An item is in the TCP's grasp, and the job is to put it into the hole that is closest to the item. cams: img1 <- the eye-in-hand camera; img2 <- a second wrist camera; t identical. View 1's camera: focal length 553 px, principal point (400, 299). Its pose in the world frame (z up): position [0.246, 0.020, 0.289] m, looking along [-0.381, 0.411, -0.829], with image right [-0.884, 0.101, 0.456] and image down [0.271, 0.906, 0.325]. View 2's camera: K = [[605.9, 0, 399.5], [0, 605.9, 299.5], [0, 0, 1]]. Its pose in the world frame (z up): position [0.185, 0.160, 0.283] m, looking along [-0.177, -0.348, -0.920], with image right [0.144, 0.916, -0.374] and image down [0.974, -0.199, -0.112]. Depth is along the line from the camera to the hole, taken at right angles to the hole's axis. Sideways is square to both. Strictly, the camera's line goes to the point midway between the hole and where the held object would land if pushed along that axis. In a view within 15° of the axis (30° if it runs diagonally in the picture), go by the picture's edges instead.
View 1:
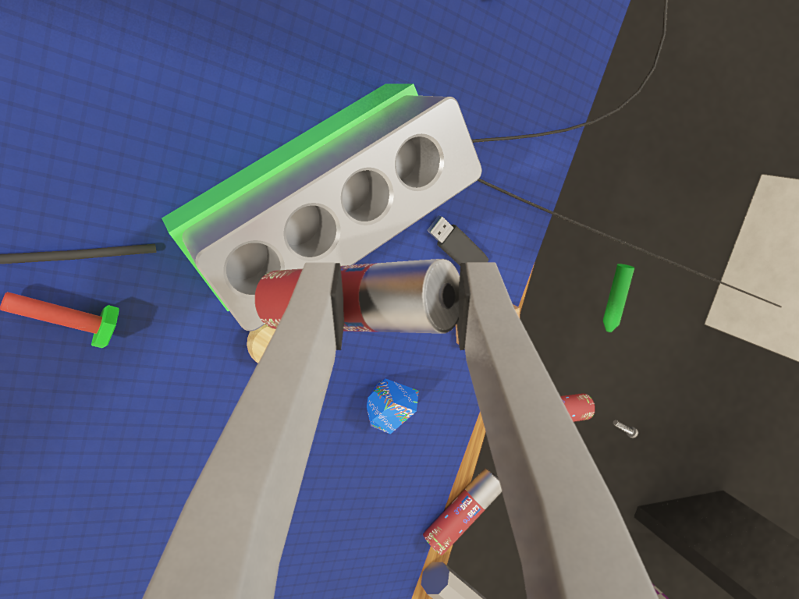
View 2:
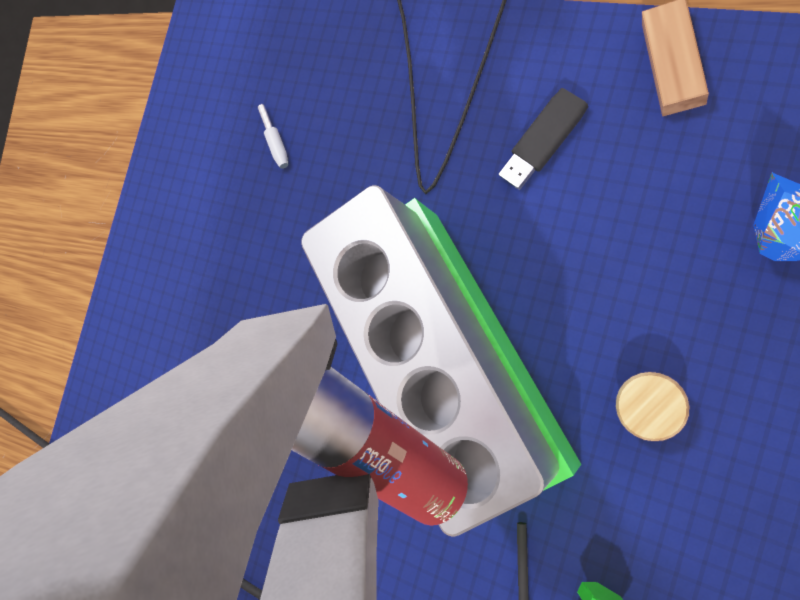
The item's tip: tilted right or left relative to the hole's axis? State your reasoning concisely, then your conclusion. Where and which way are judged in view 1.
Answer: Tip at (277, 299)
50 mm back along its center line: (388, 297)
If it were straight, that would be at (326, 357)
The difference has a component of 74.7 px right
At about 3.23 px/mm, that's 74.7 / 3.23 = 23.1 mm
Its back end leans asin(23.1 / 50) = 28° that way, so its tip points left
So: Left

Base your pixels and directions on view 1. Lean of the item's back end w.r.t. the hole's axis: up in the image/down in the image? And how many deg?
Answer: Up, 13 degrees

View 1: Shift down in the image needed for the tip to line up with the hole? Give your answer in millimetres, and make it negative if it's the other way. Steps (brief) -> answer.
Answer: Tip at (277, 299), hole at (254, 270)
Gap along the axis ≈ 34.0 mm
Pushed straight in, it lands at (254, 272)
Its miss has a component of 2.5 px down in the image
Scale that way ≈ 2.35 px/mm
Offset = 2.5 / 2.35 = 1.1 mm
So: -1.1
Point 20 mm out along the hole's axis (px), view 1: (267, 285)
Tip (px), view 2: (437, 489)
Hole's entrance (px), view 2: (465, 472)
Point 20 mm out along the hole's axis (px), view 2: (448, 481)
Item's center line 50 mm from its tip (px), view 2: (332, 422)
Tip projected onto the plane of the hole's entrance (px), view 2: (468, 472)

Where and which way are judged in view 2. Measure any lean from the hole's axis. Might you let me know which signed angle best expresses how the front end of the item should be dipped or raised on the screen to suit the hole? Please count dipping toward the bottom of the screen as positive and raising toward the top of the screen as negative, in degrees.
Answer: -31°

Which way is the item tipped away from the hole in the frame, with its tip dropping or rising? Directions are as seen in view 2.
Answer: dropping
